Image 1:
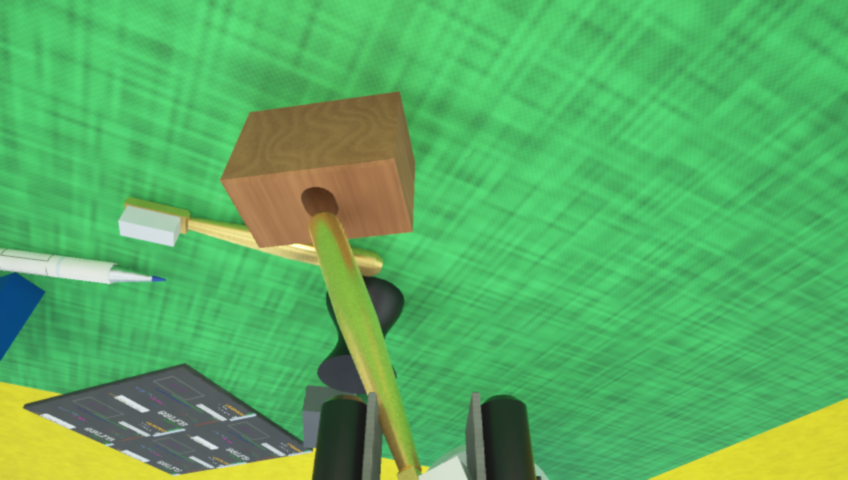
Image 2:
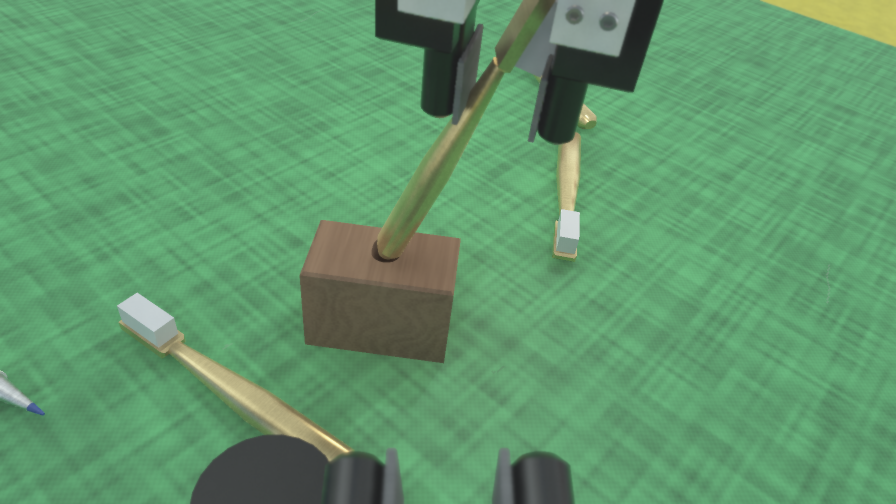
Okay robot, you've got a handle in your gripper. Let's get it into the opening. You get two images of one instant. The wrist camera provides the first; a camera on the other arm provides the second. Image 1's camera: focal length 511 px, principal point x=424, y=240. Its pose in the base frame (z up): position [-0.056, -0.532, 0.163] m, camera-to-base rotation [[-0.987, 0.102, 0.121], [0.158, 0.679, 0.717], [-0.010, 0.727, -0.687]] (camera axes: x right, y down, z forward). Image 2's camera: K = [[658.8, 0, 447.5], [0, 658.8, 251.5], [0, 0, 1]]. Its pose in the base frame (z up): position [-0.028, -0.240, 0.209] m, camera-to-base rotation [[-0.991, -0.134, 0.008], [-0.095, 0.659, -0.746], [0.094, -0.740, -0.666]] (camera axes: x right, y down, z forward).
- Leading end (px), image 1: x=323, y=219
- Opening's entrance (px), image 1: x=319, y=203
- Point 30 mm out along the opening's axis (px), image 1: x=304, y=274
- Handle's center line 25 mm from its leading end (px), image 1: x=341, y=272
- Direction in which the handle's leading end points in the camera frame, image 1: [-0.35, -0.65, 0.67]
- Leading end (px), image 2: x=385, y=251
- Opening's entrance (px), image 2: x=386, y=249
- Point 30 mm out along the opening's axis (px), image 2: x=389, y=186
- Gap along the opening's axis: 3.1 mm
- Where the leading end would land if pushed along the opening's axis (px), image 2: x=385, y=257
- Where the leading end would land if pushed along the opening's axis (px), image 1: x=324, y=213
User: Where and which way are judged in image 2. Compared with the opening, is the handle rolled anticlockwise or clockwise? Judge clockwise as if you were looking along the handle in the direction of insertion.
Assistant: Anticlockwise
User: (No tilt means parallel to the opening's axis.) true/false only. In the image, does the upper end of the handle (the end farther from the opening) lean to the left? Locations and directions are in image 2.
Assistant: false
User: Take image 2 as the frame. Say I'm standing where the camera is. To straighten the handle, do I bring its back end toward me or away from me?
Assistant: Away
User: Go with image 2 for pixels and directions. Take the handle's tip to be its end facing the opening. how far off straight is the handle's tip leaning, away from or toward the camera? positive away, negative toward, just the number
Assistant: +4°
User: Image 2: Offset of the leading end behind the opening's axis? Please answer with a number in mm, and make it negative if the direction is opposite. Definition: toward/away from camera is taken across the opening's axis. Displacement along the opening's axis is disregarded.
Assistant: -4.4
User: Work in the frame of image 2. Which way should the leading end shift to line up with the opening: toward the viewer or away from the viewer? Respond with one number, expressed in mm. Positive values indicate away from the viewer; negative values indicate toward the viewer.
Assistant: 4.4
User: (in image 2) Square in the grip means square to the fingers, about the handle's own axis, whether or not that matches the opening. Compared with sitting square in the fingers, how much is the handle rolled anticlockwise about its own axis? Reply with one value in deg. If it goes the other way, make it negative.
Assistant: 18
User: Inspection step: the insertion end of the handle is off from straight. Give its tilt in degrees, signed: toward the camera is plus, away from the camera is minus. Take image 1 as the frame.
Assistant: -9°
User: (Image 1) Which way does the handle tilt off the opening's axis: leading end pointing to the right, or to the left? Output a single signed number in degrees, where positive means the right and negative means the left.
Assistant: -20
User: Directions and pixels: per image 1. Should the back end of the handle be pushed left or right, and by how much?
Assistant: Left, 20°
